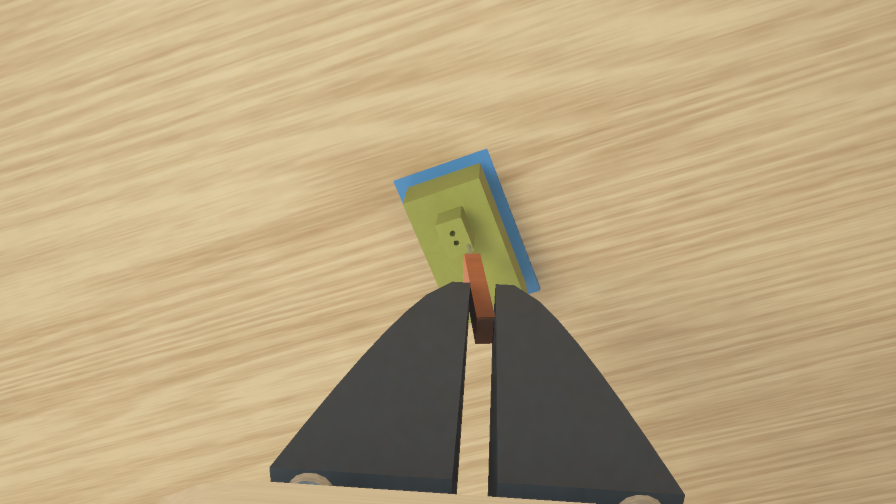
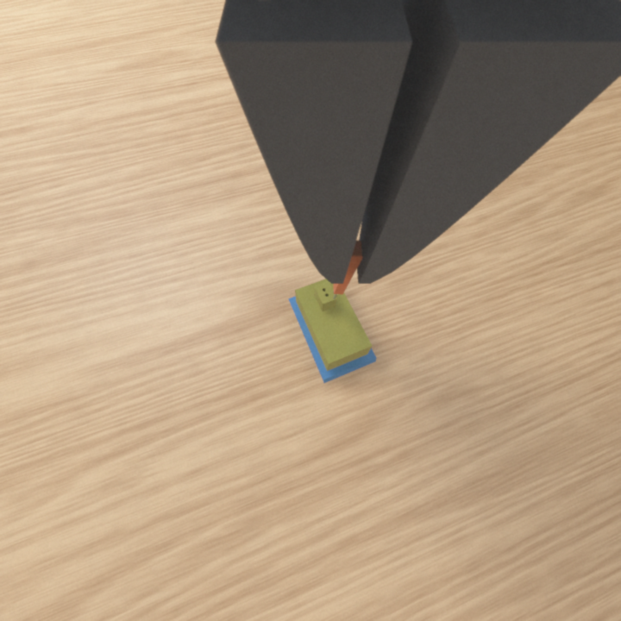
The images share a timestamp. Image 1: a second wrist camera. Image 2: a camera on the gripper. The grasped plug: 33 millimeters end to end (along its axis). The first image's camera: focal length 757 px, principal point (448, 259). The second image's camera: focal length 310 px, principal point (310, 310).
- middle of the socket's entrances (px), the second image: (325, 292)
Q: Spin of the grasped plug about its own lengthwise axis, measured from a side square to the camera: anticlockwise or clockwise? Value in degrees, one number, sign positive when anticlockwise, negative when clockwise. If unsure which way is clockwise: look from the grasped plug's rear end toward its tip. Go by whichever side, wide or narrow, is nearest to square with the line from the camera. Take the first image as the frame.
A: -13
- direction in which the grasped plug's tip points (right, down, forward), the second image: [-0.14, 0.39, 0.91]
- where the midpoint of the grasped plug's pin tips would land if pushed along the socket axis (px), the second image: (333, 297)
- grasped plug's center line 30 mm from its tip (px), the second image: (354, 253)
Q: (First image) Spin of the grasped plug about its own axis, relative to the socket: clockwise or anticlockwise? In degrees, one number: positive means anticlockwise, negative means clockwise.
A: -23
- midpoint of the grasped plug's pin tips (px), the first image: (468, 250)
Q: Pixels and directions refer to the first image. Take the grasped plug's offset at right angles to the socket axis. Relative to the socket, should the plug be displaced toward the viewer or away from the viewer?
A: Toward the viewer
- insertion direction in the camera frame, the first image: [0.06, -0.44, 0.90]
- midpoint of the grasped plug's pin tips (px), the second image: (334, 295)
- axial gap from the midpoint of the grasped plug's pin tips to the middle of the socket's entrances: 1.5 mm
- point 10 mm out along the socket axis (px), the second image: (326, 279)
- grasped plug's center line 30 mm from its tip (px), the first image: (483, 322)
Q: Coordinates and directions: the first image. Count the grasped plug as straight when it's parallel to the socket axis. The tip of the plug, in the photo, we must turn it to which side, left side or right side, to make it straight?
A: right
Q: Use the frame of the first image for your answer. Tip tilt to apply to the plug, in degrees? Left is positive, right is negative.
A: -8°
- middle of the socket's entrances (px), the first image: (454, 238)
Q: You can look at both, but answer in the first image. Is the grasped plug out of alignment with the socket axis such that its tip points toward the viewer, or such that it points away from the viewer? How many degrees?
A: toward, 2°
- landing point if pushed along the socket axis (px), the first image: (468, 247)
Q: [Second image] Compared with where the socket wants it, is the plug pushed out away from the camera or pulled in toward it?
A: Pulled in
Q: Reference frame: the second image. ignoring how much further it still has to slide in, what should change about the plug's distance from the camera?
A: make it farther
